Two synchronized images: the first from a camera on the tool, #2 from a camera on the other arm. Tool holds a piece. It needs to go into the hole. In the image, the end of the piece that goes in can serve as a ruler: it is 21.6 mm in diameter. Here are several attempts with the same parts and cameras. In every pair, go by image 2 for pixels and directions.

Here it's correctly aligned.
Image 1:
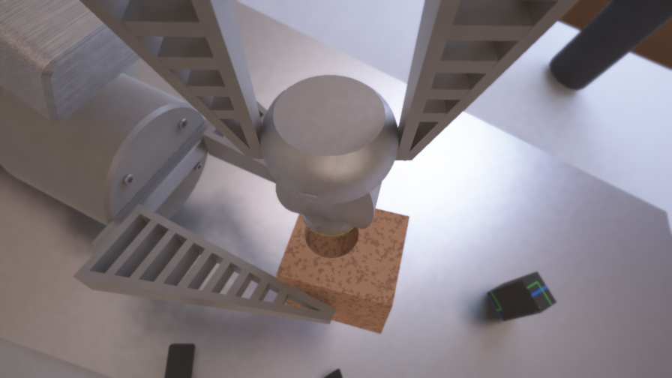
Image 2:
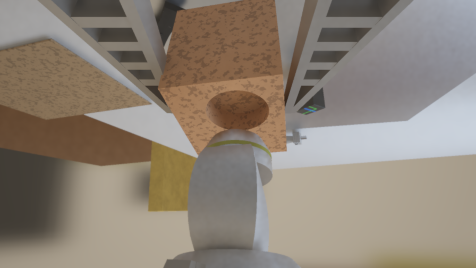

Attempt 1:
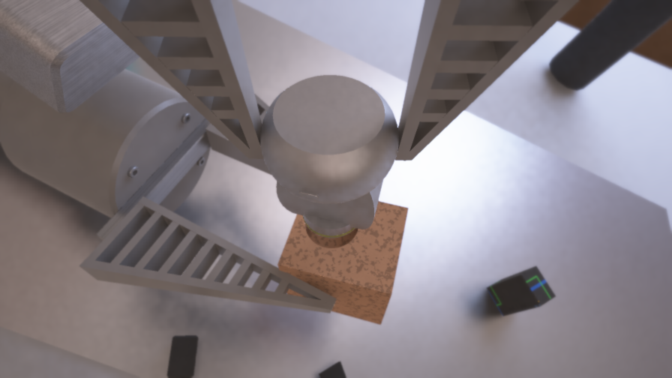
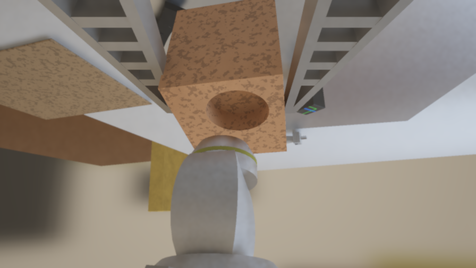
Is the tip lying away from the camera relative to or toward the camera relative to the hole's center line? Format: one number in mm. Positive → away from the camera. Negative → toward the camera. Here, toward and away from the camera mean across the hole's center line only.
3
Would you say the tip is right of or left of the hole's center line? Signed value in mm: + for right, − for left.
-4
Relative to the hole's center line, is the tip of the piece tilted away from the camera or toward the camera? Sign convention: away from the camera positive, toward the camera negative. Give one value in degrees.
0
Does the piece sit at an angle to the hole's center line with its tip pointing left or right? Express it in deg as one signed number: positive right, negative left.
0
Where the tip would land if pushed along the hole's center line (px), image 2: (225, 116)

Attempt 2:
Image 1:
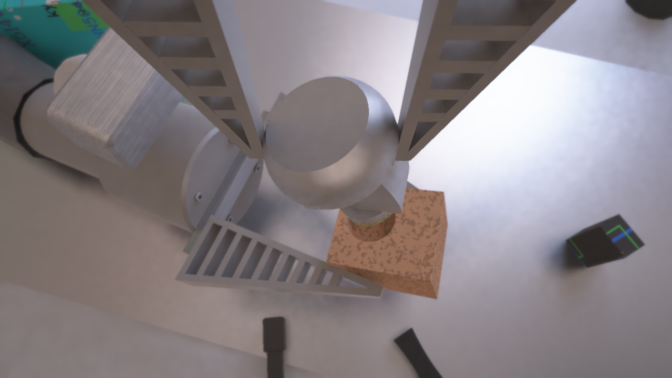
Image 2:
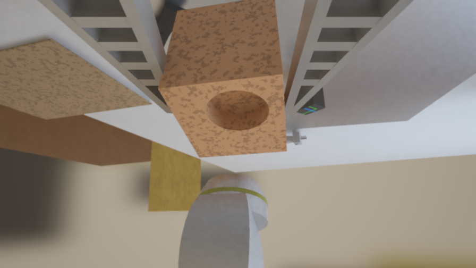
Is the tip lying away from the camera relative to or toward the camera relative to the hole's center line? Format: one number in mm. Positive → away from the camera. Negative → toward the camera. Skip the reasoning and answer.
7
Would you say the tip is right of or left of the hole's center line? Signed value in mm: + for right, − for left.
-1
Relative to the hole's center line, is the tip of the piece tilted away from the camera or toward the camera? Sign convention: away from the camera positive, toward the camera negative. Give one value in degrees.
4
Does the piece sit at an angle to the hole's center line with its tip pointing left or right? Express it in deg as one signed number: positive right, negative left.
2
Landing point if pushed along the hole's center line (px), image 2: (234, 124)

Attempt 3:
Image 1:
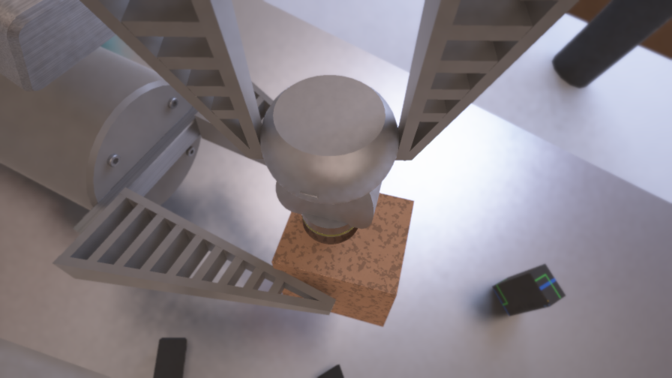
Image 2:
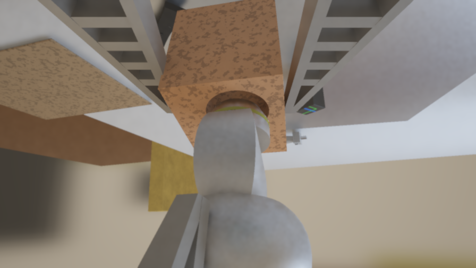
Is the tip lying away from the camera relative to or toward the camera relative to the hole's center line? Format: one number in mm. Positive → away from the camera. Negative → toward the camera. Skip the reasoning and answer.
0
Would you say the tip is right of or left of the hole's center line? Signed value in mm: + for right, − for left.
0
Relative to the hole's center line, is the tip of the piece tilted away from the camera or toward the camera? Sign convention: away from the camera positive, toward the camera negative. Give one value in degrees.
0
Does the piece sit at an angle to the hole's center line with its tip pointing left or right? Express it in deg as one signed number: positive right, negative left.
0
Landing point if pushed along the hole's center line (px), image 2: (237, 112)

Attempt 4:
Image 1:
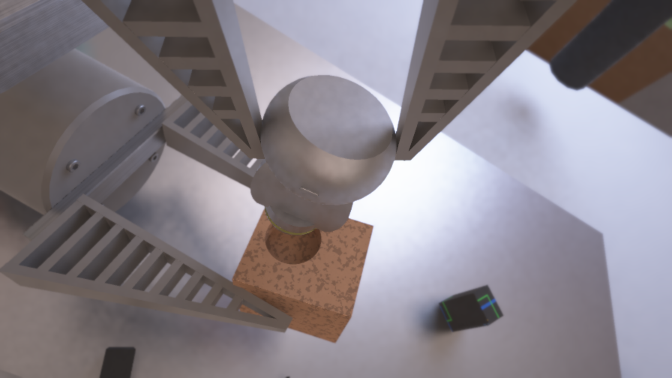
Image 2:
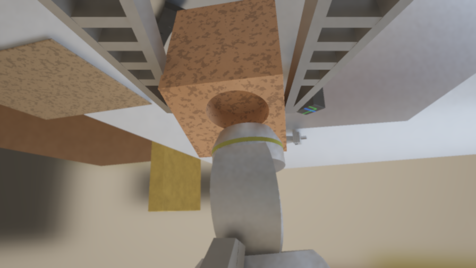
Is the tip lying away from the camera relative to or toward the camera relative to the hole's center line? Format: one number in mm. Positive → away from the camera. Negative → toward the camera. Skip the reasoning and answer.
-3
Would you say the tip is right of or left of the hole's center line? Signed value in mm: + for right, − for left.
3
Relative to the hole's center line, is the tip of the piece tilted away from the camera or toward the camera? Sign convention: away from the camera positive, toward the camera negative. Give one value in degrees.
-11
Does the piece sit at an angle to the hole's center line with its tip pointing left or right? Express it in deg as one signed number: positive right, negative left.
-5
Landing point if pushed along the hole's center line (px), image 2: (245, 106)

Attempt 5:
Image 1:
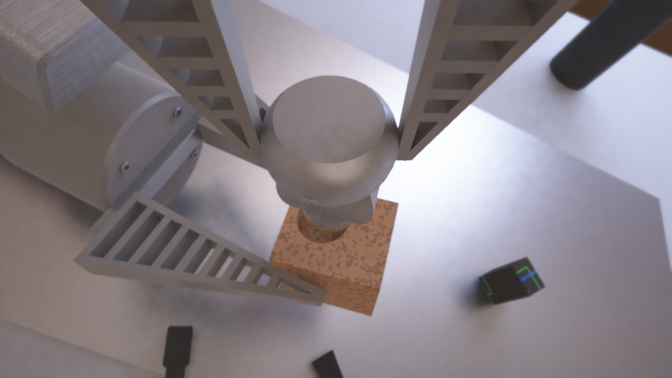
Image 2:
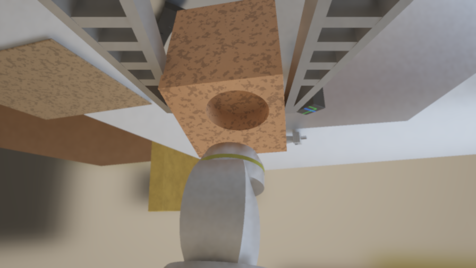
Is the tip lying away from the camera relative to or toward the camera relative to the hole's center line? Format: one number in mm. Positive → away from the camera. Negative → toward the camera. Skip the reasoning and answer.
5
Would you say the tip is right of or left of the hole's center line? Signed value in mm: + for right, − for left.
-1
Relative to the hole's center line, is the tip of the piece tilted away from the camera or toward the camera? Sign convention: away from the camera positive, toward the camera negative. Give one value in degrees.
-1
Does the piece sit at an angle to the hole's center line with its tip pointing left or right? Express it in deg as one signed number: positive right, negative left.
2
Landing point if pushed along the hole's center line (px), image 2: (233, 120)
